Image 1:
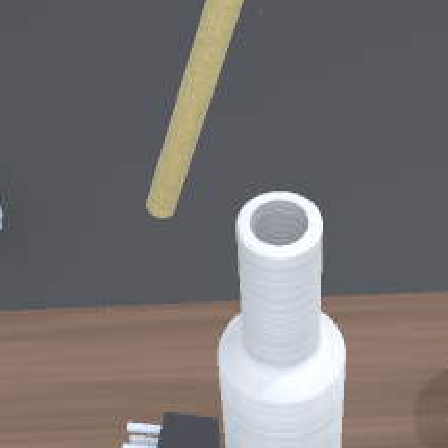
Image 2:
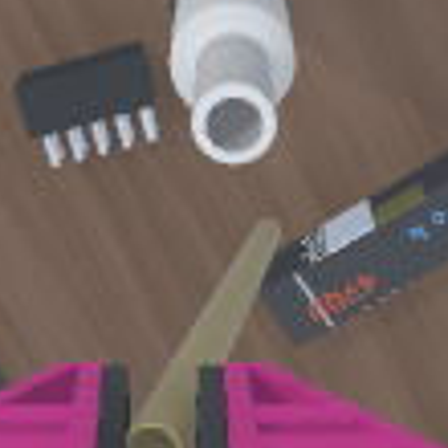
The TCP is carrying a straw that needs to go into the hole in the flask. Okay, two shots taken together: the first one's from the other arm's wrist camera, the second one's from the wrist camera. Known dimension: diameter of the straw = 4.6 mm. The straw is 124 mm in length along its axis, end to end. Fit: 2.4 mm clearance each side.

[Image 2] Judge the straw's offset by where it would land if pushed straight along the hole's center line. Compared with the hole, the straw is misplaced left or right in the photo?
Right

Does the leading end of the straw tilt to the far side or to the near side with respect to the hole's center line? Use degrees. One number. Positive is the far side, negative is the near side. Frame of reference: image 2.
16

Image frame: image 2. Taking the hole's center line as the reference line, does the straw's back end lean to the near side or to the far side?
Near side

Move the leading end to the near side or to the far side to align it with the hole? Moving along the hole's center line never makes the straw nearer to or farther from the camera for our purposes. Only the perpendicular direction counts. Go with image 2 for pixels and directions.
Near side
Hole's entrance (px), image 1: [279, 222]
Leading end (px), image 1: [160, 206]
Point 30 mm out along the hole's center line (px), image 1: [276, 79]
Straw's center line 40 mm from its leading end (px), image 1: [220, 14]
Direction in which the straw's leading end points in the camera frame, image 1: [-0.27, 0.50, 0.82]
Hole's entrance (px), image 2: [234, 125]
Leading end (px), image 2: [268, 232]
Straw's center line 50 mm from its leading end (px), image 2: [240, 283]
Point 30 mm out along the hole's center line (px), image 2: [236, 193]
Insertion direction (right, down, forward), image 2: [0.04, -0.35, 0.94]
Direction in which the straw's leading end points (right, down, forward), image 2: [0.15, -0.08, 0.99]
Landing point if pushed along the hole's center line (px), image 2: [267, 228]
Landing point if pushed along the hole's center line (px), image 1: [161, 213]

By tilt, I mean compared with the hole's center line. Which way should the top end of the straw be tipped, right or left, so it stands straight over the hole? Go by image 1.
It should be tipped left.

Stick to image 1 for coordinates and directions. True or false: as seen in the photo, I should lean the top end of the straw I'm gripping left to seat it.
True
